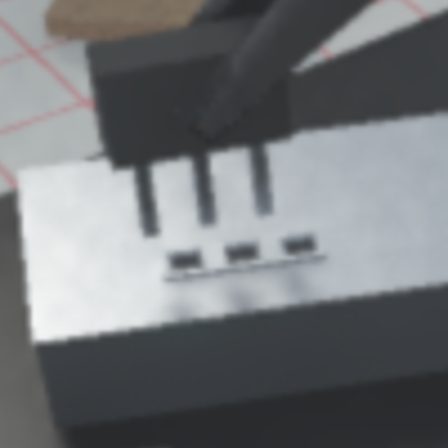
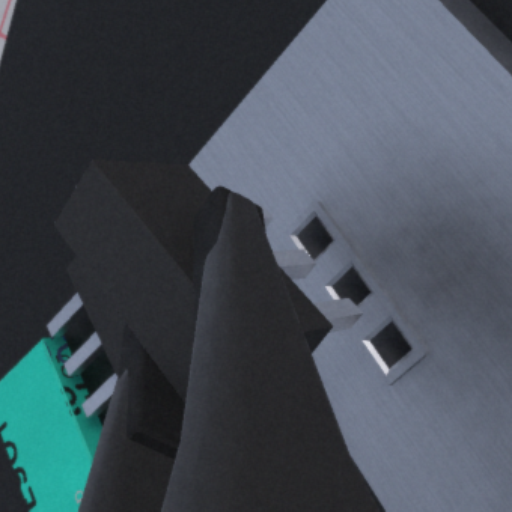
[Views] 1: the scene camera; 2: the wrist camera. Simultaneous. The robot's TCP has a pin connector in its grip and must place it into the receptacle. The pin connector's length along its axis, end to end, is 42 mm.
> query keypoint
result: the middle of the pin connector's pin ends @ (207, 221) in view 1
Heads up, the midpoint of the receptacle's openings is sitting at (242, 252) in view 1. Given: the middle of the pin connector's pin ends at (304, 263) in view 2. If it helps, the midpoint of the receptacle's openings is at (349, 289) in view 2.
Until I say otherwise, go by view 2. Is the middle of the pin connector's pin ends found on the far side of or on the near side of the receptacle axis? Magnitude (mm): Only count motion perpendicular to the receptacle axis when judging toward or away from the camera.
Far side, 3.3 mm
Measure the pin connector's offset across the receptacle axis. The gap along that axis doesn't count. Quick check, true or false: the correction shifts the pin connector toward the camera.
True
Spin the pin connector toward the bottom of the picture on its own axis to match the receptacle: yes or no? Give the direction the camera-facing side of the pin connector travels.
Yes
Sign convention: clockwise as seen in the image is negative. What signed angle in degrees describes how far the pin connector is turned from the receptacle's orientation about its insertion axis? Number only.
8
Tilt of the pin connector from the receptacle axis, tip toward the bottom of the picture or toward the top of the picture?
Up
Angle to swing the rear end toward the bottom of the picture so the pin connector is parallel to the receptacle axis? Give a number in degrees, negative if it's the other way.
-2
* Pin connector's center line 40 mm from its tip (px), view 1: (184, 52)
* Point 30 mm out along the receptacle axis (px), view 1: (222, 130)
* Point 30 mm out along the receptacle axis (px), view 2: (245, 298)
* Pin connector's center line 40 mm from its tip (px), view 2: (147, 277)
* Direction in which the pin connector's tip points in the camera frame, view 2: [0.66, 0.05, 0.75]
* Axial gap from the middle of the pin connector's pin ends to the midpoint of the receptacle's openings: 8.5 mm
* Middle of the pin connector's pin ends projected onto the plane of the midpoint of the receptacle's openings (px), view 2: (331, 262)
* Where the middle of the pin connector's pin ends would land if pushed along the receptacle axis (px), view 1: (213, 255)
